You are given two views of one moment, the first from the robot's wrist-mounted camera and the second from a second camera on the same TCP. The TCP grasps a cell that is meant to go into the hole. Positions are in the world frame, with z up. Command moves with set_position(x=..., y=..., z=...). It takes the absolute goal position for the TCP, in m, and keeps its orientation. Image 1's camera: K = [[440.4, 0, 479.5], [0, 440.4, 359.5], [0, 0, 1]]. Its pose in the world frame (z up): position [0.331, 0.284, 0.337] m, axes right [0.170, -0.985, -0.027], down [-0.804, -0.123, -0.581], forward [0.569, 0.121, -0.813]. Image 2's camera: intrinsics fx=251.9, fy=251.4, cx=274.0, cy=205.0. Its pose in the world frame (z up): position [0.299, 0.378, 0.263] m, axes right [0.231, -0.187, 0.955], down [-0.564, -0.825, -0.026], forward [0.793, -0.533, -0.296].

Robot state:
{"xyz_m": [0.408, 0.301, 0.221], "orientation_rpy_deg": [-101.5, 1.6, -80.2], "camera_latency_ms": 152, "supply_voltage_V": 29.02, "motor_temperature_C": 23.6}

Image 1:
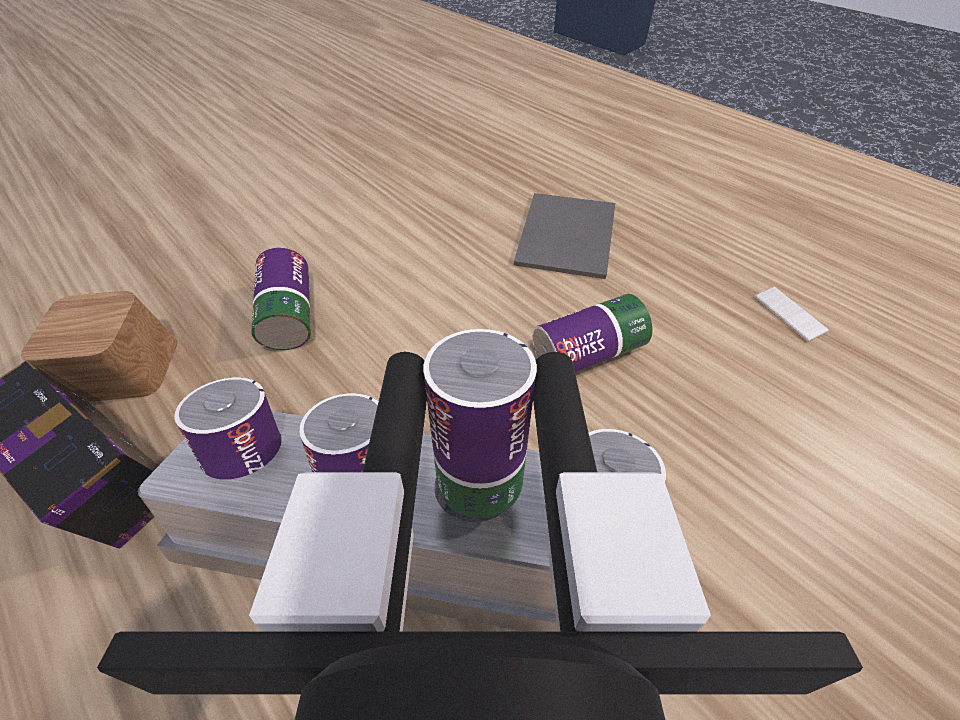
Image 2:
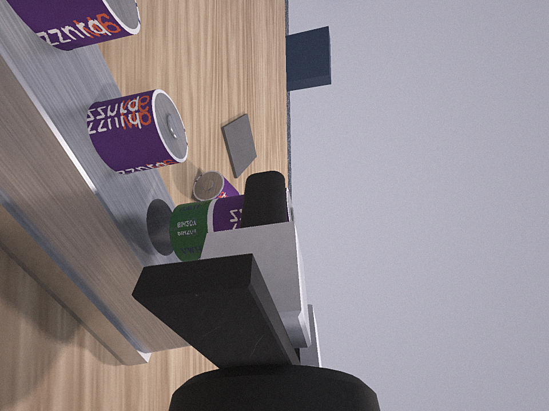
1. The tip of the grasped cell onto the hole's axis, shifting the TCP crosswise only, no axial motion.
set_position(x=0.414, y=0.304, z=0.219)
